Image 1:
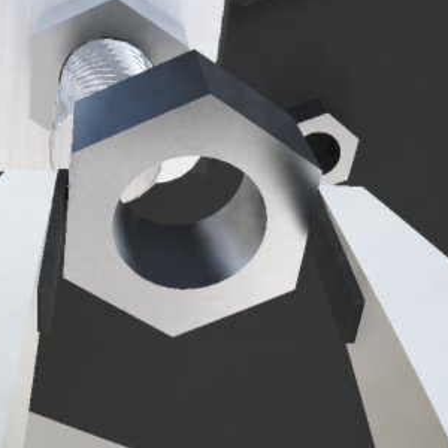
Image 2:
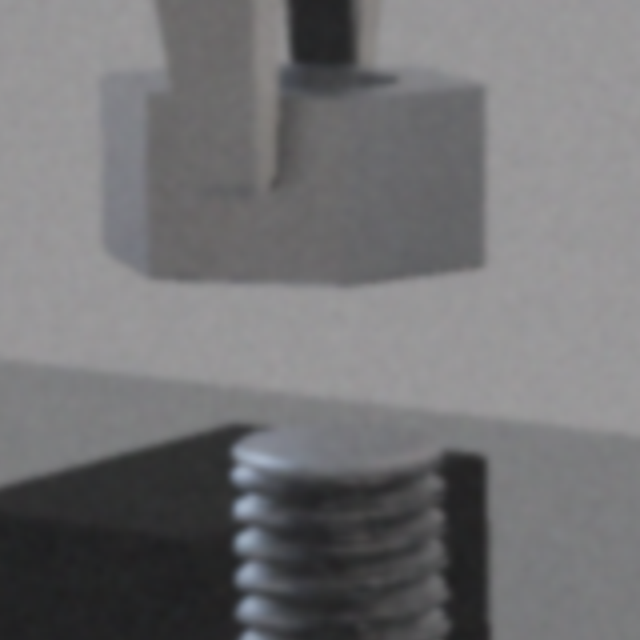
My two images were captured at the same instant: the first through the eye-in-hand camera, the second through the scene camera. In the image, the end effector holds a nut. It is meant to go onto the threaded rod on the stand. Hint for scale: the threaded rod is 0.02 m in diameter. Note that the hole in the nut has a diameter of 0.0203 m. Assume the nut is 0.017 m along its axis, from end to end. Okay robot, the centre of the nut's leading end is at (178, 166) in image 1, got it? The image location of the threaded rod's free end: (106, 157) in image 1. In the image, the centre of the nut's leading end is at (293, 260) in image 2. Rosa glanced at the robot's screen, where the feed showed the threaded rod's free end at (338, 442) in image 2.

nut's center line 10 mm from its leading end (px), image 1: (185, 199)
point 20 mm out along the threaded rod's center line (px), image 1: (104, 216)
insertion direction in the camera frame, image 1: [0.01, -0.45, 0.89]
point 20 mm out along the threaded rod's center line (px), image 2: (332, 226)
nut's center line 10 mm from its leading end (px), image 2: (292, 154)
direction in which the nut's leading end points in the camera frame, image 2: [-0.02, 0.98, 0.21]
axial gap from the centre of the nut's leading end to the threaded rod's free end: 15.1 mm
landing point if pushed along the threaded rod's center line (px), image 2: (298, 418)
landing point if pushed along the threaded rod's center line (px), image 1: (171, 126)

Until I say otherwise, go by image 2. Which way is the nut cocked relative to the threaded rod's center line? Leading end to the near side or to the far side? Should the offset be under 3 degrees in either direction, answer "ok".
ok

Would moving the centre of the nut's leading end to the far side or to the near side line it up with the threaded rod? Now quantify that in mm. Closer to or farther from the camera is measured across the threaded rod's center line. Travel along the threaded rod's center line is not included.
11.7 mm to the near side

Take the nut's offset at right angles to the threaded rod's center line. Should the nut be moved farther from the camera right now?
No

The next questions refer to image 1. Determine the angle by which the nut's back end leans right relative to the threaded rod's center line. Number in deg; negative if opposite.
1
